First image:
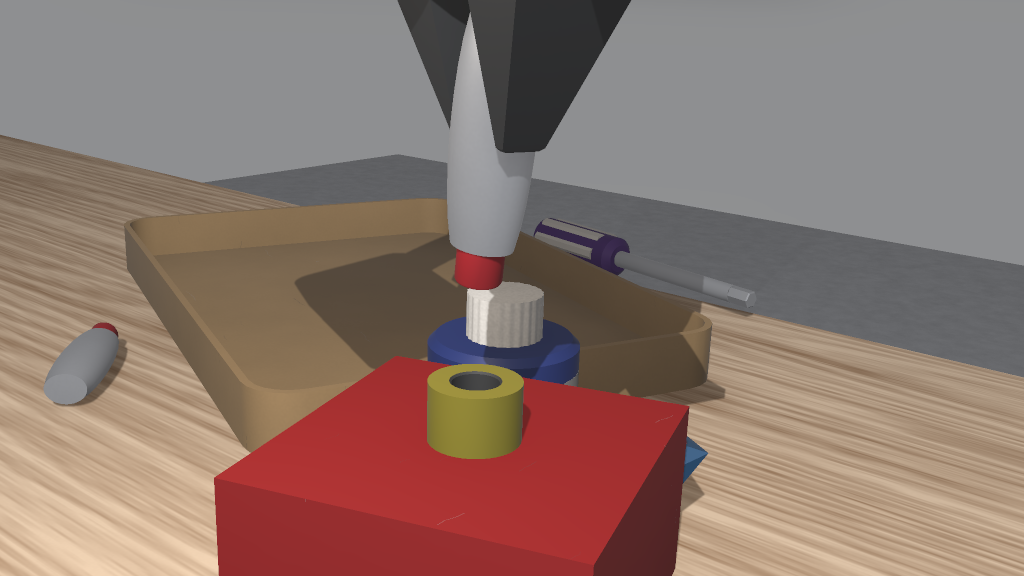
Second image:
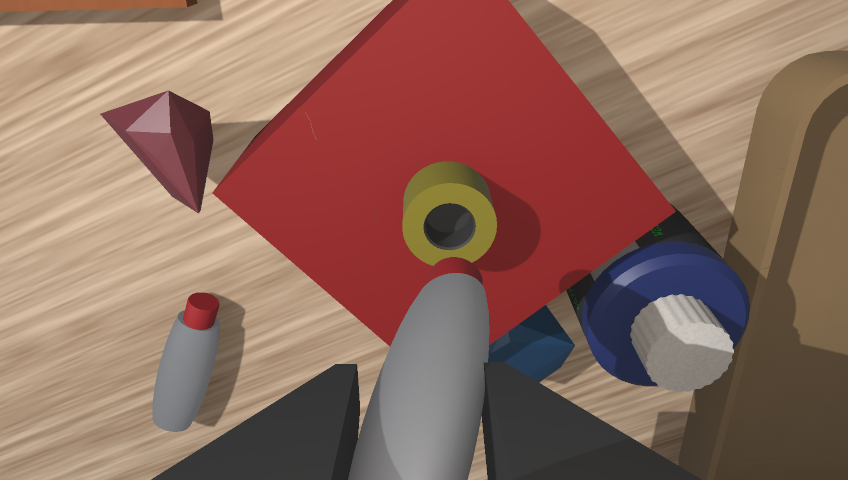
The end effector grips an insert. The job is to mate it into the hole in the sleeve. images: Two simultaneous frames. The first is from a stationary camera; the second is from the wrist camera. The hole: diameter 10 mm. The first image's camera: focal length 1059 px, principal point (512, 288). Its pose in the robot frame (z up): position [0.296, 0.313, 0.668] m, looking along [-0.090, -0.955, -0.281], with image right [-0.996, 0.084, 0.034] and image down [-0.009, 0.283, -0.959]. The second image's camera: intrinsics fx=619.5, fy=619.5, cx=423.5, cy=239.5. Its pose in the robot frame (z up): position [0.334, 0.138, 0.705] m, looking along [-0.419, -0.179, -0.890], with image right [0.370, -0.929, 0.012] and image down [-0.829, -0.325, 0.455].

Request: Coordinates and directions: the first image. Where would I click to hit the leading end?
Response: (478, 279)
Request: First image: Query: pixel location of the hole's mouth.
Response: (475, 380)
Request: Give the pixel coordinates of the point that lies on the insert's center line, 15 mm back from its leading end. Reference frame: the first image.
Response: (485, 209)
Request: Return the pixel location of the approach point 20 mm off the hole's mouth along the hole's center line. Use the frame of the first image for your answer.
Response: (478, 286)
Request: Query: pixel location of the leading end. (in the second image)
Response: (455, 279)
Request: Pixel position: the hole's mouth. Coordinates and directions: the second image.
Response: (449, 227)
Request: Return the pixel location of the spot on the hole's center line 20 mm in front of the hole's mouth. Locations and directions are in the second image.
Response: (455, 275)
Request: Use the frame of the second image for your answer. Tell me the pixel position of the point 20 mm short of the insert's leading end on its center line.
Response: (439, 346)
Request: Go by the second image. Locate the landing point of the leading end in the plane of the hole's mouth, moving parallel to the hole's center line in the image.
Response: (449, 227)
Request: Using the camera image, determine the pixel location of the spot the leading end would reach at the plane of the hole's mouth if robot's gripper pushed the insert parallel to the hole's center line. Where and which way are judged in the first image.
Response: (475, 380)
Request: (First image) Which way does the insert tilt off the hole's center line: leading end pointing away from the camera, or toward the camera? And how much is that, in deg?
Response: Away, 9.6 degrees
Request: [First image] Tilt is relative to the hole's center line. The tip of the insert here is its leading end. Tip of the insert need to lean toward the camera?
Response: Yes
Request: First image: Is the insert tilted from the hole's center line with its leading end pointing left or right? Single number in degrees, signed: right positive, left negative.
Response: -4.0
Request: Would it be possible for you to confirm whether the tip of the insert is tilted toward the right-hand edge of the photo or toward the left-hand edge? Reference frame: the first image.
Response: It is tilted toward the left-hand edge.
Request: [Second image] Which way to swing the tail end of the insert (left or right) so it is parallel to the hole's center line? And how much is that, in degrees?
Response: Right, 10.2 degrees
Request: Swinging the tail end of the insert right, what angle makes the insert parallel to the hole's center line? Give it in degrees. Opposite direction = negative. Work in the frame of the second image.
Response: 10.2
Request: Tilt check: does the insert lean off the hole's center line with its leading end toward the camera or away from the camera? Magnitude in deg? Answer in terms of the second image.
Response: Away, 1.7 degrees
